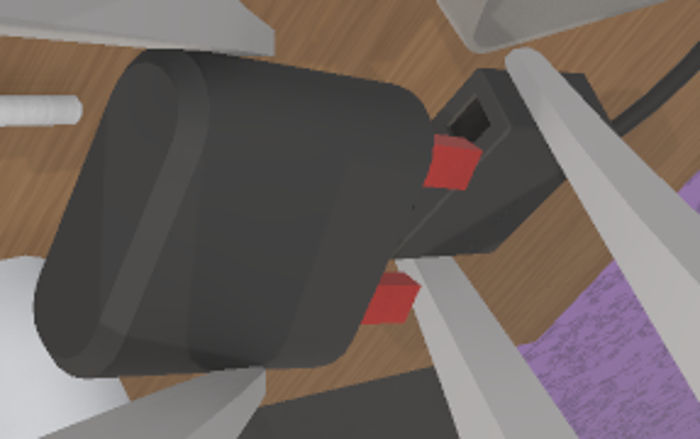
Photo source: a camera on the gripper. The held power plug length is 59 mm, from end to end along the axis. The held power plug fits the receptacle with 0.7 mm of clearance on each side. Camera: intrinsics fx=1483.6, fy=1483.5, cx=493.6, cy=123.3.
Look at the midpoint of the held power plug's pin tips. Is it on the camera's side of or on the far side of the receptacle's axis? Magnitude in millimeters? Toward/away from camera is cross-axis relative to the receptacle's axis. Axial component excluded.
Camera's side, 15.9 mm
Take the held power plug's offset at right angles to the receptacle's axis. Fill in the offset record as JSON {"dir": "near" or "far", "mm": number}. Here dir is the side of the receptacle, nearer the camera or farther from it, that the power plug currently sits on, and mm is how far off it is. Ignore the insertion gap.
{"dir": "near", "mm": 15.9}
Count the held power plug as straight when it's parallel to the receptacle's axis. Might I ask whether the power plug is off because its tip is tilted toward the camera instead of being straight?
No
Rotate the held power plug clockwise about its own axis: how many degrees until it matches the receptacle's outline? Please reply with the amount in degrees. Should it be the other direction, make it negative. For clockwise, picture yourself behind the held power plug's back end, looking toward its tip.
27
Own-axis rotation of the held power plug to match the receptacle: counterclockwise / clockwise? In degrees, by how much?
Clockwise, 27 deg
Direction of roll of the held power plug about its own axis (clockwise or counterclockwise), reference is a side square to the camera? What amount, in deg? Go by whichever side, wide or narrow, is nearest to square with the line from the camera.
Clockwise, 27 deg
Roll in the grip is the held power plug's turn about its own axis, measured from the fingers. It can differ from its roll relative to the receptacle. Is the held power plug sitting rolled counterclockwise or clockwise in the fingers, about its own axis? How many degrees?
Clockwise, 25 deg
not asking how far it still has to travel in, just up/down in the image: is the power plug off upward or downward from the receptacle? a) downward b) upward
a
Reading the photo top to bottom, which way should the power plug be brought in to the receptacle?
Toward the top
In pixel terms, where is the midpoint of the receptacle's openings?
[430, 167]
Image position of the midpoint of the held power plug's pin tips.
[436, 231]
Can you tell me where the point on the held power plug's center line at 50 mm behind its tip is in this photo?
[166, 215]
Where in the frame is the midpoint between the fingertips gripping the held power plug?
[253, 211]
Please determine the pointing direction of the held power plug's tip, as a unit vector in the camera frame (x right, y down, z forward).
[0.61, 0.10, 0.79]
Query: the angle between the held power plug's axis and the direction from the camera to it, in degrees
40 deg
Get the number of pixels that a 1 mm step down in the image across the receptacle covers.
6.3
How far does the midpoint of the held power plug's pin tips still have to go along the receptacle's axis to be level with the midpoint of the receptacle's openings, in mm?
13.4 mm
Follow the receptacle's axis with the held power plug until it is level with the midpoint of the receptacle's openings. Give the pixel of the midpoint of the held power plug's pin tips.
[502, 228]
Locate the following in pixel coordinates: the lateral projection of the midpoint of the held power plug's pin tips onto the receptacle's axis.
[364, 168]
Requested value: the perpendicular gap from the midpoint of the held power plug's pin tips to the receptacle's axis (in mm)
18.6 mm
